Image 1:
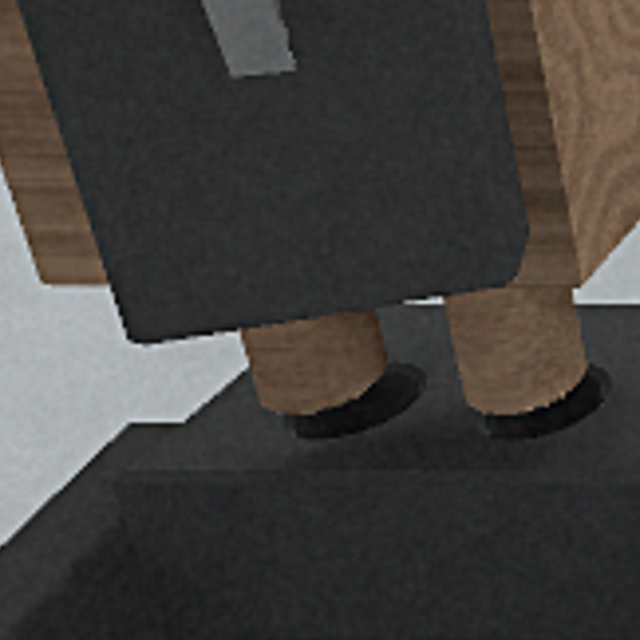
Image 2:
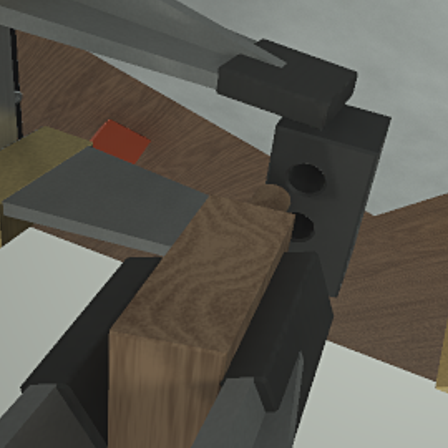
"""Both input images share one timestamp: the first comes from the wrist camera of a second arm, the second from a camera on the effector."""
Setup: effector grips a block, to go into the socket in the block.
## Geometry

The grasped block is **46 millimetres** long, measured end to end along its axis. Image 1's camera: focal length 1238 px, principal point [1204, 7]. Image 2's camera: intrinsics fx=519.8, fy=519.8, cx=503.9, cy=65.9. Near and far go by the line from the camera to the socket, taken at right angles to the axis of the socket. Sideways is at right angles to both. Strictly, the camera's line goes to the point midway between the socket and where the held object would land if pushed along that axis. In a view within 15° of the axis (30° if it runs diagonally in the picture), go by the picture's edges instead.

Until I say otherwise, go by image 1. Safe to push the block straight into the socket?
Not yet. Shift the block 1.3 mm right and 5.8 mm away from the camera. Then guide it straight in.

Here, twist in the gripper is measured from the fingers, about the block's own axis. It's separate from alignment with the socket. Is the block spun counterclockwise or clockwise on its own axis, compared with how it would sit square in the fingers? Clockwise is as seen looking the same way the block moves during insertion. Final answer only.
clockwise
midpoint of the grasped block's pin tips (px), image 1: [427, 385]
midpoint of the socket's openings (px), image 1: [450, 399]
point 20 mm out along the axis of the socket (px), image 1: [399, 193]
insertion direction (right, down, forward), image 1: [0.00, 0.94, 0.34]
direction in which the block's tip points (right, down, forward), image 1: [0.00, 0.94, 0.33]
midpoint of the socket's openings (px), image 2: [300, 204]
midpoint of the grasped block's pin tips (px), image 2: [268, 221]
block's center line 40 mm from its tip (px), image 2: [181, 379]
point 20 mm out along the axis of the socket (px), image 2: [269, 264]
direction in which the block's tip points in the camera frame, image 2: [-0.02, -0.44, 0.90]
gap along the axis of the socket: 5.6 mm
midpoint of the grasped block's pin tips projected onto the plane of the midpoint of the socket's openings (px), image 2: [277, 206]
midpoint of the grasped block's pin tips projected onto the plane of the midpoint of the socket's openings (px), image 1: [442, 441]
